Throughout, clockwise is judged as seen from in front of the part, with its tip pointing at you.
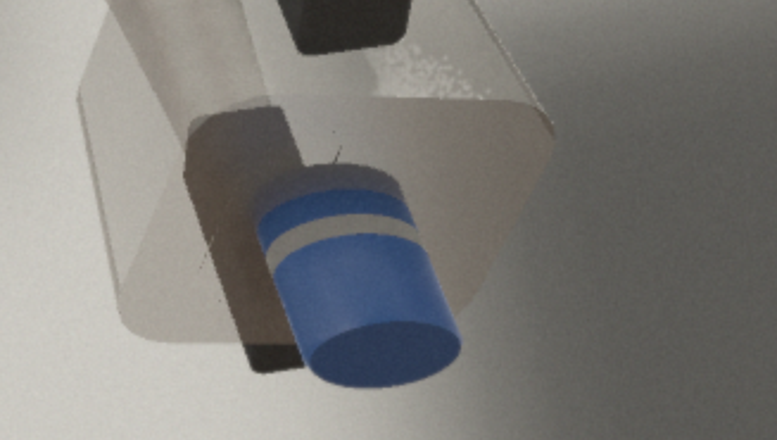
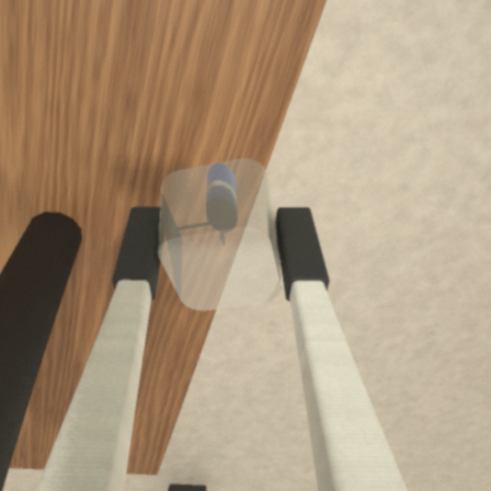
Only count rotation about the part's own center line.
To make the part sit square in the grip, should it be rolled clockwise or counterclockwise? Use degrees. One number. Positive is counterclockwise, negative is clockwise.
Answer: 13

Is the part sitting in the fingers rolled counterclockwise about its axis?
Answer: no
